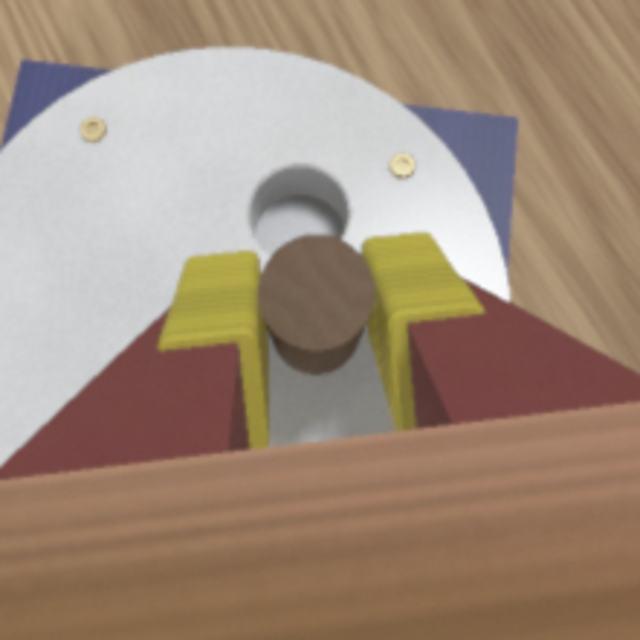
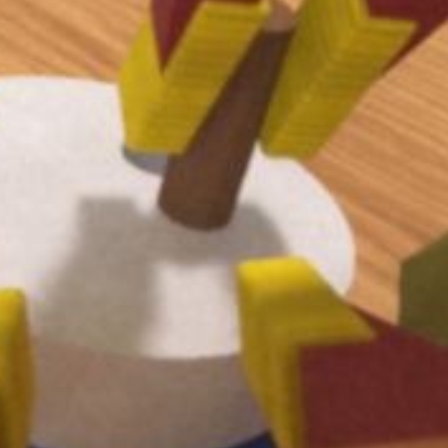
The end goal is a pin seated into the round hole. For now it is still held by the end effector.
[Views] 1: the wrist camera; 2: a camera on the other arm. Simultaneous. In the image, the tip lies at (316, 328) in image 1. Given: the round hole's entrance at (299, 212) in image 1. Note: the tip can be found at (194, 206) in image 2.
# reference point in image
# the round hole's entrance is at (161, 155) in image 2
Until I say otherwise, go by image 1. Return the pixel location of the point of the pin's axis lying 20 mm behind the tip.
(316, 311)

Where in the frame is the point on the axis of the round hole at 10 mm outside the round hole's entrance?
(298, 192)

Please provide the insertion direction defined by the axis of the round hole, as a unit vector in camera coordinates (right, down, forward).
[-0.05, 0.34, 0.94]

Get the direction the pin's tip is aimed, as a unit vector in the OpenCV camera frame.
[-0.06, 0.26, 0.96]

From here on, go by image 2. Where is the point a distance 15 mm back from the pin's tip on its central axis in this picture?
(216, 136)

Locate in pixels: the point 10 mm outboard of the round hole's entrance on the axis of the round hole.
(173, 108)

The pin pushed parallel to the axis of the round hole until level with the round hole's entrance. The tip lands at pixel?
(193, 210)

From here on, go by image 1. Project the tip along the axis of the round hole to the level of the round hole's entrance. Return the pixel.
(316, 329)

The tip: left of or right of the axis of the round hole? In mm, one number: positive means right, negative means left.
3.0

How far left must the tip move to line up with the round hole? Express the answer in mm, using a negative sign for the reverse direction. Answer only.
3.0

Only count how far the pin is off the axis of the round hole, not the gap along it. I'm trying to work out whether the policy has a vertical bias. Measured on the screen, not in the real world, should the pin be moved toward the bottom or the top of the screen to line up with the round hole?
Top

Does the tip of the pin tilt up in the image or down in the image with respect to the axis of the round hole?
Up

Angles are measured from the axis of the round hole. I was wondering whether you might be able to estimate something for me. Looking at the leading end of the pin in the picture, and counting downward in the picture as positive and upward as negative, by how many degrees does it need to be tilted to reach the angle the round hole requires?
+5°

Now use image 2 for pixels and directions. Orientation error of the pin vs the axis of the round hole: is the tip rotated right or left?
Left

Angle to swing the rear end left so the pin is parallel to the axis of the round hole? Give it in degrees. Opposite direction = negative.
2

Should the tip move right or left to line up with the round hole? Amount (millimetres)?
8.1 mm left

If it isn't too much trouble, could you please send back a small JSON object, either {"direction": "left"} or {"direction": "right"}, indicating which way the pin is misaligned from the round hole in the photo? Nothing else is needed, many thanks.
{"direction": "right"}
